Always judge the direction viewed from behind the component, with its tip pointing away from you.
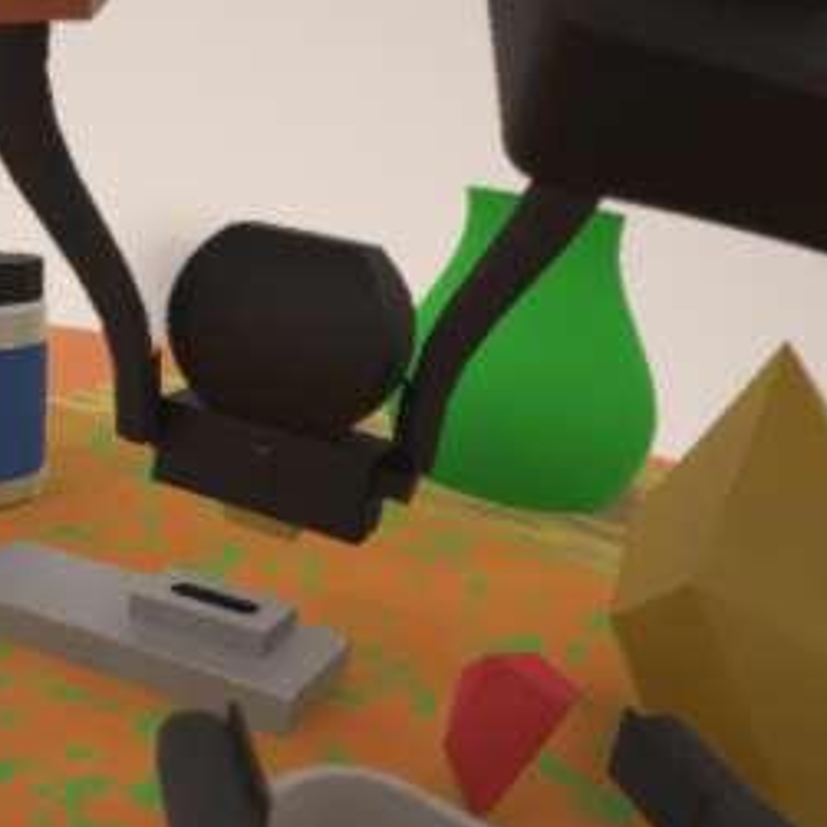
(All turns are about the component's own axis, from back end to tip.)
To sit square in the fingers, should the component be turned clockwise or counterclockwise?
Counterclockwise
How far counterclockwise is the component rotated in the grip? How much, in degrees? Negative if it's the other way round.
-20
